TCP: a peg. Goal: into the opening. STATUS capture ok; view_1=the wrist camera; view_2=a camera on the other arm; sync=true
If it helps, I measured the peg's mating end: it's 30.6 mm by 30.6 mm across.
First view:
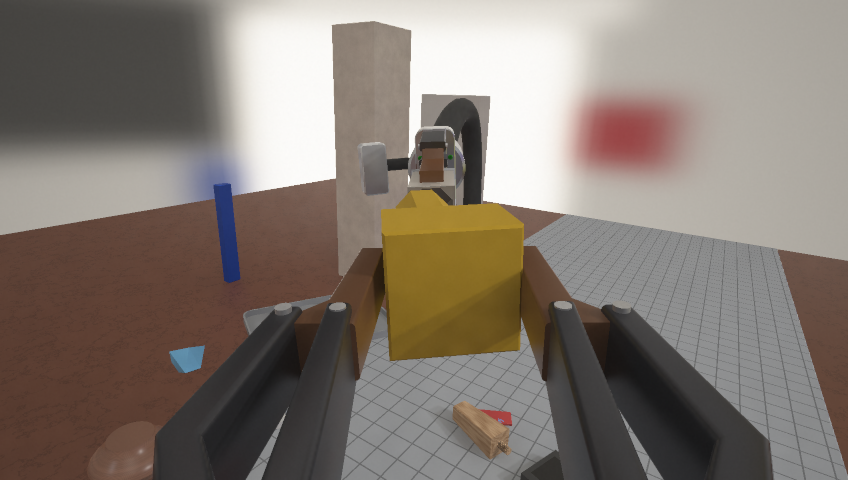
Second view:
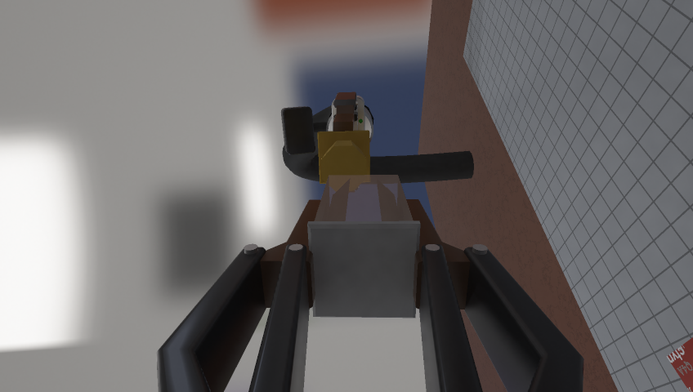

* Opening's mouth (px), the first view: (431, 209)
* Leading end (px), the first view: (422, 215)
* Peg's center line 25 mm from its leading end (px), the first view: (426, 226)
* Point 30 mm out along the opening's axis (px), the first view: (430, 220)
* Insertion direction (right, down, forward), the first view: [0.05, -0.33, 0.94]
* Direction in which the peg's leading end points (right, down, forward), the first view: [-0.10, -0.28, 0.96]
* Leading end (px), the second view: (343, 168)
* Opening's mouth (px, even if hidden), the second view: (363, 206)
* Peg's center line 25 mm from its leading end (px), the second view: (344, 164)
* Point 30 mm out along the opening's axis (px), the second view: (363, 188)
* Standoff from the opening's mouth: 61.5 mm
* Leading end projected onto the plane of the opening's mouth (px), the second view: (338, 200)
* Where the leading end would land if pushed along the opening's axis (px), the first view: (426, 192)

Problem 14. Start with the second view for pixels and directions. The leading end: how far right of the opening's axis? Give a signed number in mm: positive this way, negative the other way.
-13.2

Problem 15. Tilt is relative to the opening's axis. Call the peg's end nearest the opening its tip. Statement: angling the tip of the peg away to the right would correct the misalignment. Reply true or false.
false

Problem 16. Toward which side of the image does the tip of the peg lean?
Right

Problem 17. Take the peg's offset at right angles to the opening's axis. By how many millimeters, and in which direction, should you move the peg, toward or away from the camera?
2.3 mm away from the camera

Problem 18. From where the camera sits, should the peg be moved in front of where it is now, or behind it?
behind

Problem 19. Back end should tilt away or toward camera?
toward

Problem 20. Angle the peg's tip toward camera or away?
away

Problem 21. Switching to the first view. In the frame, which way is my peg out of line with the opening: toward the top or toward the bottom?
top
